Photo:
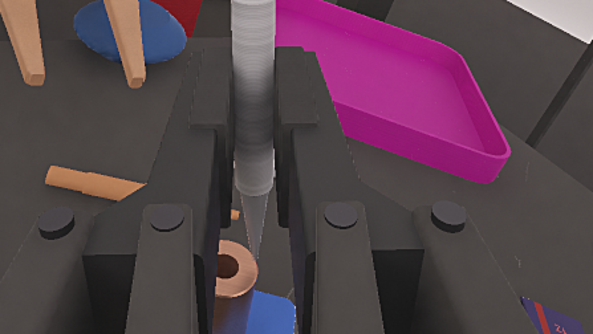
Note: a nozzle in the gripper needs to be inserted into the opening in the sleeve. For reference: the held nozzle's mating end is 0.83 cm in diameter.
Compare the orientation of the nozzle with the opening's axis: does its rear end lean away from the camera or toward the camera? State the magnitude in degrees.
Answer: Toward, 2 degrees

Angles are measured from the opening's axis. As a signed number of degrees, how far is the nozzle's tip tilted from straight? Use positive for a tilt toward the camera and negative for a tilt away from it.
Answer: -2°

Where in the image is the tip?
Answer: (254, 259)

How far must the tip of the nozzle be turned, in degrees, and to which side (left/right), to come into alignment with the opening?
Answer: 9 degrees, left

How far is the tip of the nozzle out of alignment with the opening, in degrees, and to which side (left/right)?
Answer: 9 degrees, right

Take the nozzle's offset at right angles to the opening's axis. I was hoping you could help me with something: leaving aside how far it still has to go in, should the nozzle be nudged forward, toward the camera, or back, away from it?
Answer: forward

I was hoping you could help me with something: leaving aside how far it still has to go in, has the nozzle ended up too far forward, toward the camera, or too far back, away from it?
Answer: back

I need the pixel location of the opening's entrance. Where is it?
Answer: (224, 266)

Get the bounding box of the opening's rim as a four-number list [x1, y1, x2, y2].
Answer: [209, 254, 239, 278]

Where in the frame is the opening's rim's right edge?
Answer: (238, 269)

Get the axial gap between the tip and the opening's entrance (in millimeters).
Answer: 3.3 mm
